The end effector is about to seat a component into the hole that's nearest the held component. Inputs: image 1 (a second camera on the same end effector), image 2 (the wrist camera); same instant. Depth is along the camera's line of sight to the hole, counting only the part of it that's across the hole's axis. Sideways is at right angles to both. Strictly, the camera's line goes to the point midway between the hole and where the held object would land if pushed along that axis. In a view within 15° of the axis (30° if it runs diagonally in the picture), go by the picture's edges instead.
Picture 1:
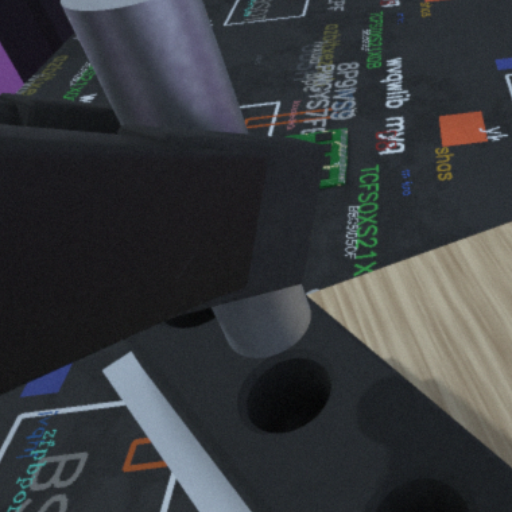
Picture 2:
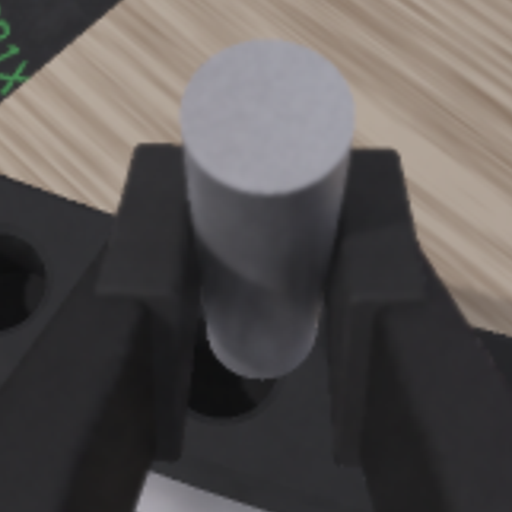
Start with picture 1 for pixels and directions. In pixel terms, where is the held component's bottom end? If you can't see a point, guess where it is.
(269, 323)
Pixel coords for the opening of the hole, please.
(287, 389)
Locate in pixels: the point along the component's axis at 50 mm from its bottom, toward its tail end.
(179, 108)
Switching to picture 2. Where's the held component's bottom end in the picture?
(261, 327)
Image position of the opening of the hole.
(222, 362)
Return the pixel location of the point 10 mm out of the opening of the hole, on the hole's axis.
(220, 347)
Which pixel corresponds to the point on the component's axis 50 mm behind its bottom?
(265, 195)
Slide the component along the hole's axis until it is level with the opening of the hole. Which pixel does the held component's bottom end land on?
(260, 375)
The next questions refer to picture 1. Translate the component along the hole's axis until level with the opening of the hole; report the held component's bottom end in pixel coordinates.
(304, 407)
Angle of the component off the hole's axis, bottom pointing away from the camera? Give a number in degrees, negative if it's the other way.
0.0
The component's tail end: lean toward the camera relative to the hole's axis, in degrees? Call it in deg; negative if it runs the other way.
0.0
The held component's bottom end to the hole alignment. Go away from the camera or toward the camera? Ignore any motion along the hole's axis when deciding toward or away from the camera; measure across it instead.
Away
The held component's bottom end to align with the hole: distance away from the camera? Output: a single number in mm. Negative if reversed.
6.9
